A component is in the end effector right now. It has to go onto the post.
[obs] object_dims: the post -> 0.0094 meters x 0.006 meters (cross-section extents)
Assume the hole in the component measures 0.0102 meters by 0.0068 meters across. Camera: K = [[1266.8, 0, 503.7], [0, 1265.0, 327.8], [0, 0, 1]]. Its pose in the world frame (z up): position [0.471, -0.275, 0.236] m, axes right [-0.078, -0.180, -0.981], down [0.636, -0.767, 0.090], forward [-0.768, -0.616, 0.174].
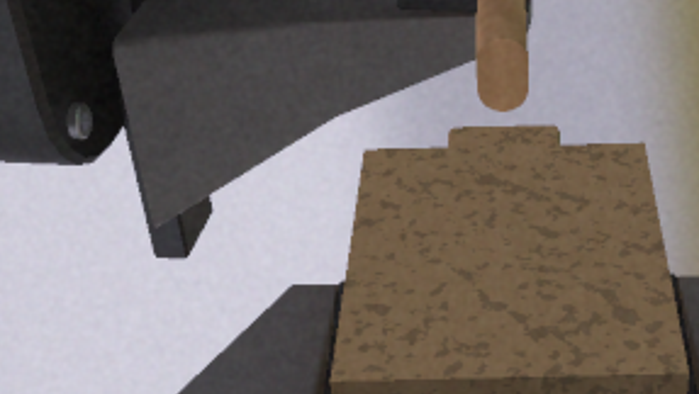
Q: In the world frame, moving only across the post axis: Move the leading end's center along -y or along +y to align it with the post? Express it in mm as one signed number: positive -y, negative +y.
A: 0
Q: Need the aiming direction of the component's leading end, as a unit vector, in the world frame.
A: [-1.00, 0.00, 0.09]
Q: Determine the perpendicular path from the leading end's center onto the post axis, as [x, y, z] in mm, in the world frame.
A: [0.0, 0.2, 0.0]
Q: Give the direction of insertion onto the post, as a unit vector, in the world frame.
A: [-1.00, 0.00, 0.09]
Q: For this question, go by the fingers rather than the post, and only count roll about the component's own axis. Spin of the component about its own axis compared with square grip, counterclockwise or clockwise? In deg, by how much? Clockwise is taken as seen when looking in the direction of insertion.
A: 0.0°
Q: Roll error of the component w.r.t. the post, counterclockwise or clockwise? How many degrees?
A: 0.0°
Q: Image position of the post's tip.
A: (502, 75)
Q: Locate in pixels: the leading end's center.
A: (505, 186)
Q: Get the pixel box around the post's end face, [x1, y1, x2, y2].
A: [476, 38, 528, 111]
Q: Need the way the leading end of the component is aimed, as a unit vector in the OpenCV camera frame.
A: [-0.01, -0.62, 0.78]
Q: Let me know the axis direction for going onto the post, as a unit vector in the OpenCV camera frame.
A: [-0.01, -0.62, 0.78]
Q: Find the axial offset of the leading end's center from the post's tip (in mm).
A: 24
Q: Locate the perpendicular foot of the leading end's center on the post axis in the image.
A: (505, 184)
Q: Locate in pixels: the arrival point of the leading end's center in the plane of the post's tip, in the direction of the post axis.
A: (502, 77)
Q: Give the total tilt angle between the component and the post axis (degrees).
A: 0.1
